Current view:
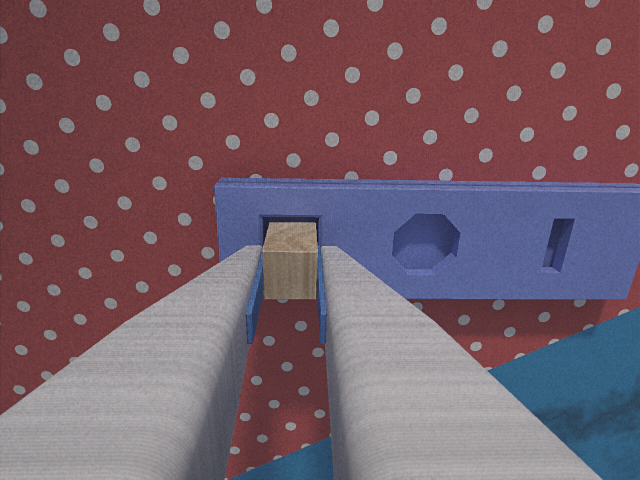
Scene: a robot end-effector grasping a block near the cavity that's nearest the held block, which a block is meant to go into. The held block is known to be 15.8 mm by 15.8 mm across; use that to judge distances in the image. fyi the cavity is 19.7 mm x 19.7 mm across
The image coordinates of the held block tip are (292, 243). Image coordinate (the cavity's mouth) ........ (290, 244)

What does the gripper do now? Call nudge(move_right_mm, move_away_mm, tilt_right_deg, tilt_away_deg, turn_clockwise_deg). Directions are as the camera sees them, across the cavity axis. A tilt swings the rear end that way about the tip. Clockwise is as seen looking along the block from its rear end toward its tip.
nudge(-0.7, 0.9, 0, 0, 0)
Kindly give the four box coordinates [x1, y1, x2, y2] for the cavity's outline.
[261, 217, 318, 269]
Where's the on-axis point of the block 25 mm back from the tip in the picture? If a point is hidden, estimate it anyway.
(290, 275)
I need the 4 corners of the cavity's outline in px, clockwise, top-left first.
(261, 217), (318, 218), (317, 269), (263, 269)
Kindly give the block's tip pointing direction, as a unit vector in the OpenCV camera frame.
[-0.03, -0.37, 0.93]
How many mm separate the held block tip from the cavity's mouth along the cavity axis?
1 mm
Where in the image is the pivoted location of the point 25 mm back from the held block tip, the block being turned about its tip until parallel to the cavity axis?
(290, 275)
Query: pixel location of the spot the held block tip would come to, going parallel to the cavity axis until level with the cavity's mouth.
(292, 242)
